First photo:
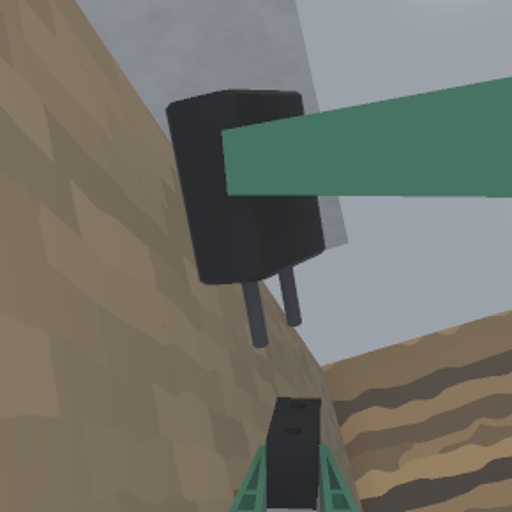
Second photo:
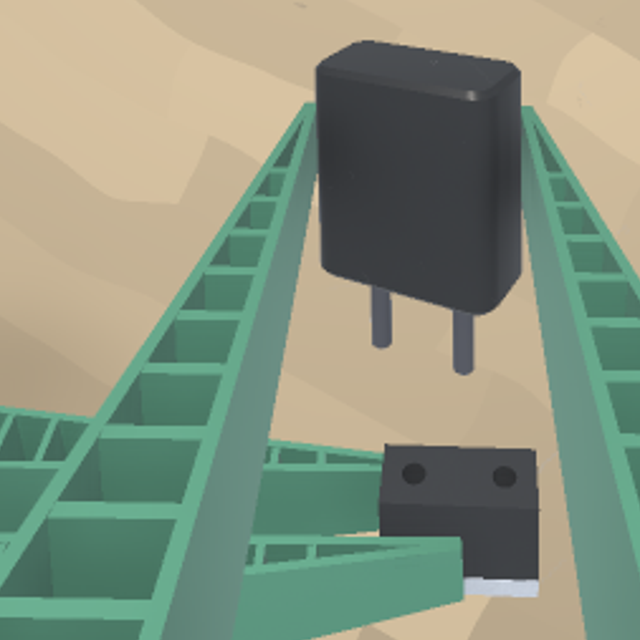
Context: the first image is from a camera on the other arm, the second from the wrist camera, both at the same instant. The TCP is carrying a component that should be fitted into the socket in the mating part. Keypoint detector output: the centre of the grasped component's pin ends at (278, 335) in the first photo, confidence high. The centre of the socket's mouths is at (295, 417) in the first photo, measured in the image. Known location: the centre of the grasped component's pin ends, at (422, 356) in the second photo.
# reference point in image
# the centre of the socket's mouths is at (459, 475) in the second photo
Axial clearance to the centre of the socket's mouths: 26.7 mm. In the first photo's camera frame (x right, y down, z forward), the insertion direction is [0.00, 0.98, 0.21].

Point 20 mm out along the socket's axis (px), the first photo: (295, 351)
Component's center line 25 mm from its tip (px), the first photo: (262, 244)
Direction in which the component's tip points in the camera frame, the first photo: [0.16, 0.97, 0.20]
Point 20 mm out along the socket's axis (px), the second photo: (458, 400)
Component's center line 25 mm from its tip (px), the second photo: (420, 243)
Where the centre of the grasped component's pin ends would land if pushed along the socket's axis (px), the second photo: (424, 456)
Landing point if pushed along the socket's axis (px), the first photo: (279, 427)
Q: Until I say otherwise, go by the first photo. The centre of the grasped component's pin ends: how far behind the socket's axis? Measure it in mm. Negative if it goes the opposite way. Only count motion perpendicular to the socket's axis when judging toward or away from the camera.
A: -7.1
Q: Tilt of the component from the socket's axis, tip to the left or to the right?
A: Right
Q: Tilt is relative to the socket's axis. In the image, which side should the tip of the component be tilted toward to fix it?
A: Left
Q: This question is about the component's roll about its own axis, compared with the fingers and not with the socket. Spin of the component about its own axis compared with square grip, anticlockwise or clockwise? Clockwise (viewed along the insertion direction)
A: Clockwise
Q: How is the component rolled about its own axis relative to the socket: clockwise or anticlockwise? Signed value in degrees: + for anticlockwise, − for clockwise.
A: -24
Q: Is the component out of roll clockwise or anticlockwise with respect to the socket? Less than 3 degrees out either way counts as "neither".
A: Clockwise
